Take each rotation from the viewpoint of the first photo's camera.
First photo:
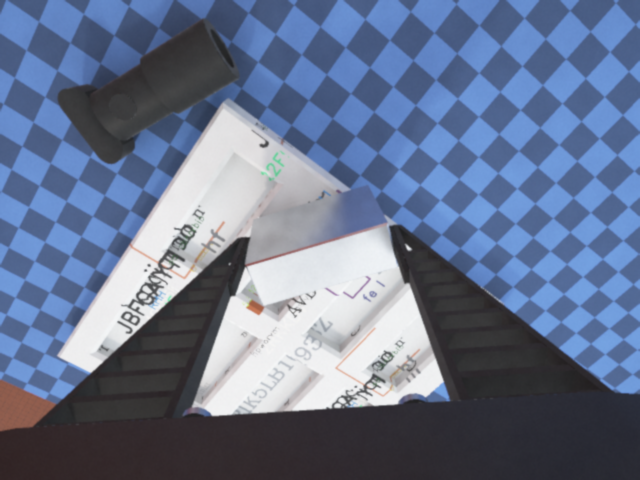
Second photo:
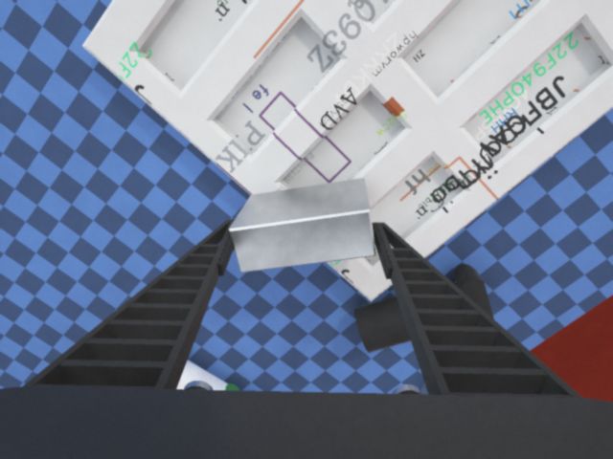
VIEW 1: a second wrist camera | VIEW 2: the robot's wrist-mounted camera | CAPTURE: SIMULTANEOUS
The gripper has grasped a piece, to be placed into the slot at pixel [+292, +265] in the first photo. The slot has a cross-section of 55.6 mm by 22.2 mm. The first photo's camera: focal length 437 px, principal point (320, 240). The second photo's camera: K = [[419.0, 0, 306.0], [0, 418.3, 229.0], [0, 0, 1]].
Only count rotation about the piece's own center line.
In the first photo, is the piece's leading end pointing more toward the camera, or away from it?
away

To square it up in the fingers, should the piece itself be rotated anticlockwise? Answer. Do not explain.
no

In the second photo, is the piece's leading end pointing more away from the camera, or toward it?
away
